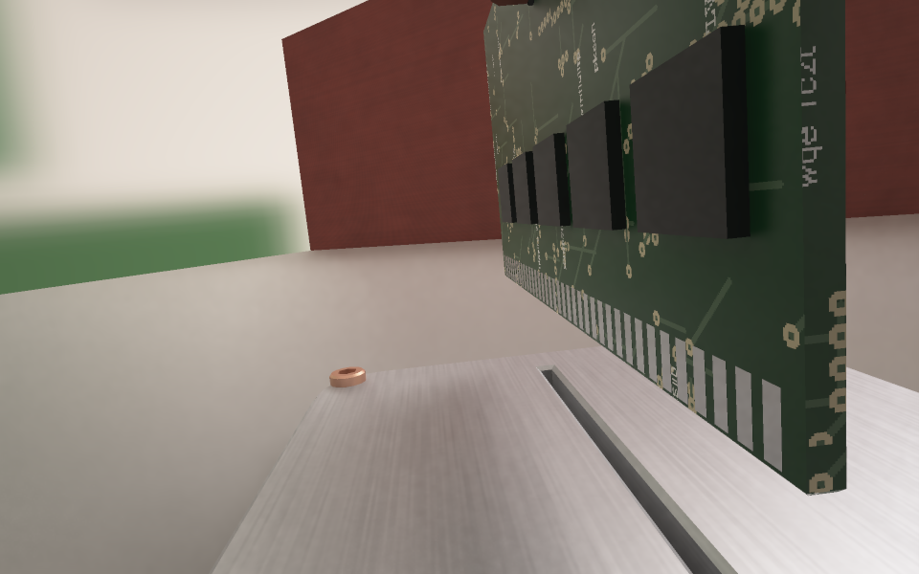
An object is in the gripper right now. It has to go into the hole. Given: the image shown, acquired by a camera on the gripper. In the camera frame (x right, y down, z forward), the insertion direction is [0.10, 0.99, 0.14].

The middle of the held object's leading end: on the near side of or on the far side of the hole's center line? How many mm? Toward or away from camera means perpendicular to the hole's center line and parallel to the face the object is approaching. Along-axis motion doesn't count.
far side, 6.5 mm
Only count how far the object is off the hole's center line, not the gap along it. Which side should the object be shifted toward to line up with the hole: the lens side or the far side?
the lens side
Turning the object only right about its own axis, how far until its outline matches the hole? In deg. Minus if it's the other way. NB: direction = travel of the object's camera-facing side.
0
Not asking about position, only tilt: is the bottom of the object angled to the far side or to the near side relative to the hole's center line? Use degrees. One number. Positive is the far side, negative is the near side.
0
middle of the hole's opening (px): (633, 474)
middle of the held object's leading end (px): (564, 314)
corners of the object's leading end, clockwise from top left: (506, 277), (515, 276), (814, 472), (777, 477)
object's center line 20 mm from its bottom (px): (551, 128)
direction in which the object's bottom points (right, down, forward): [0.10, 0.99, 0.14]
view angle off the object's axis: 78°
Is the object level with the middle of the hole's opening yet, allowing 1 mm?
no
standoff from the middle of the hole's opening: 15.4 mm
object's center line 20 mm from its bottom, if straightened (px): (551, 128)
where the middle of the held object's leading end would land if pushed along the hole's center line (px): (574, 446)
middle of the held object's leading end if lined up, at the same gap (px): (624, 324)
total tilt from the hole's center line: 0°
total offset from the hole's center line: 8.8 mm
